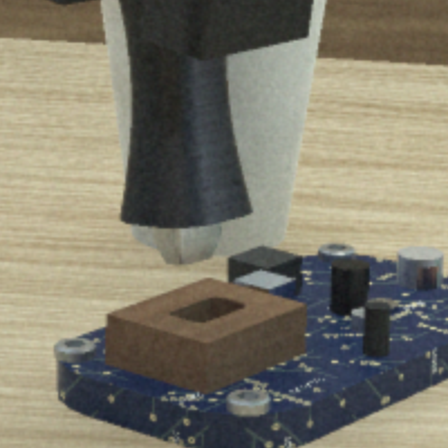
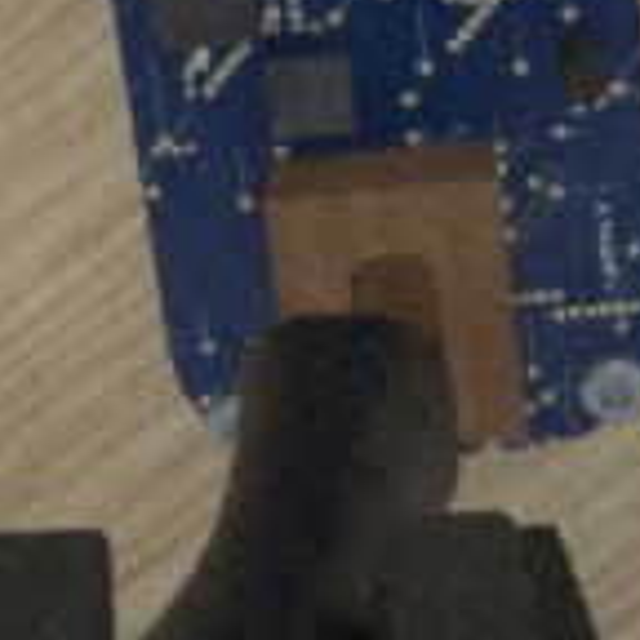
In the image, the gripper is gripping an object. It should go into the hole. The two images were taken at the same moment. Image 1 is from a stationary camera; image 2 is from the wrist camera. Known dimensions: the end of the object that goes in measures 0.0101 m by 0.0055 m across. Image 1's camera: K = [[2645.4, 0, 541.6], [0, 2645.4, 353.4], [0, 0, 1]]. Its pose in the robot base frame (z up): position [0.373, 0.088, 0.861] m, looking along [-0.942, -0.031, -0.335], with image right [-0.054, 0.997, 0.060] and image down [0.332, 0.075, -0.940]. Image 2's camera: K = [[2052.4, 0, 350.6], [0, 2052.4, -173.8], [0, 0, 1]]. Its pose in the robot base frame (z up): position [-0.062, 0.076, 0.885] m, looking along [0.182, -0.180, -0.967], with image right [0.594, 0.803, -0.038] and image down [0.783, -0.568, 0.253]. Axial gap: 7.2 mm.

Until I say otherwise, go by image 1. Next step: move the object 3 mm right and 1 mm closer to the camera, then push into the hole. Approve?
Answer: Not yet. Swing the object's back end 4.0 degrees right and 5.9 degrees closer to the camera, pivoting on its tip. Roll it 2.5 degrees counterclockwise, as seen from its back end. Then make that move, and guide it straight in.
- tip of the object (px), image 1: [189, 260]
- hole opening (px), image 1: [207, 309]
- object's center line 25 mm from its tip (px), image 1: [179, 93]
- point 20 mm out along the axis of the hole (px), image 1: [210, 179]
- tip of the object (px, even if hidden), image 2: [362, 382]
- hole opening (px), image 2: [397, 321]
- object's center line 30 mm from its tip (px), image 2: [291, 607]
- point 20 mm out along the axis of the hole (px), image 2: [393, 454]
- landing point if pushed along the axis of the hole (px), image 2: [365, 337]
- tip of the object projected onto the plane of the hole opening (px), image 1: [188, 306]
